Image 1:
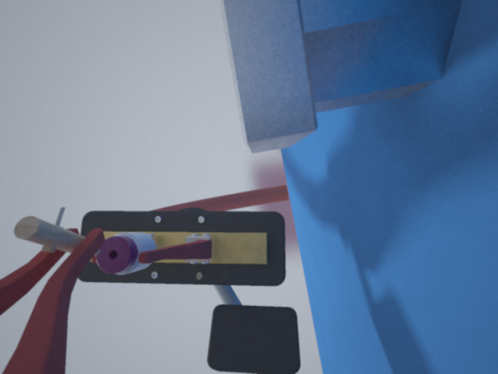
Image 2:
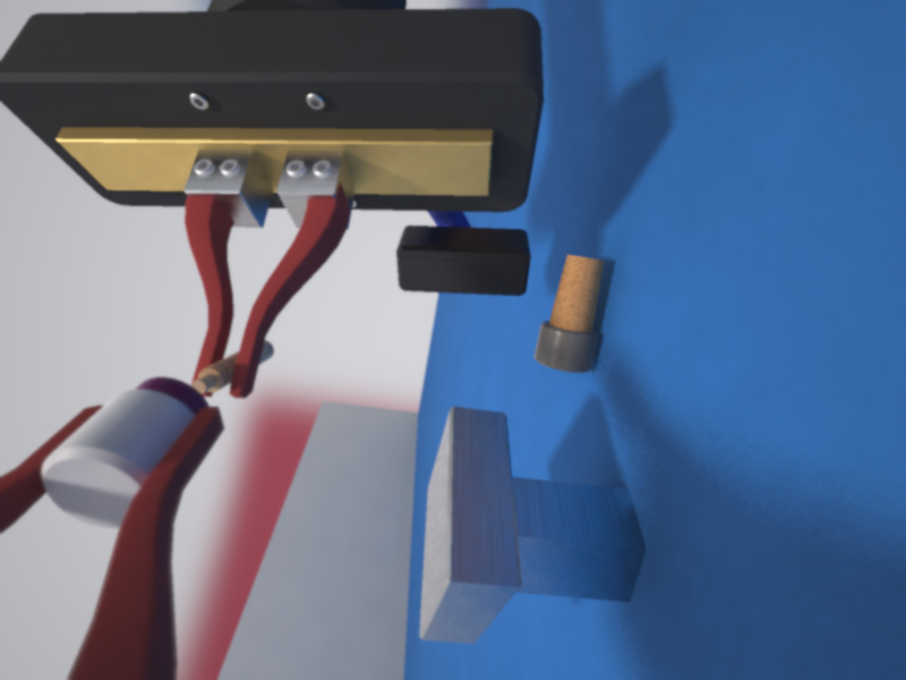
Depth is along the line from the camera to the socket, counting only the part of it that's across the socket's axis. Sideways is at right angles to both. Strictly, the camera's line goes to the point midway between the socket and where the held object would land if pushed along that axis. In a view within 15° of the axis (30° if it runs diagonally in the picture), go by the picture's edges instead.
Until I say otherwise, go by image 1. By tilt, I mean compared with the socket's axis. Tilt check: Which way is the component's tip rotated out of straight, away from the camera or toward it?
The tip is rotated 6° away from the camera.
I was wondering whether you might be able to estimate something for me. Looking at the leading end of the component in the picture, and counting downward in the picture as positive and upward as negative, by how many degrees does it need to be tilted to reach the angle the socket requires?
-14°
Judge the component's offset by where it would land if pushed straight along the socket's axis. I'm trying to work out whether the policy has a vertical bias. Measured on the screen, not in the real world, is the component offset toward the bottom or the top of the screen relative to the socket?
Top
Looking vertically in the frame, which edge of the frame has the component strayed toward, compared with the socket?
The top edge
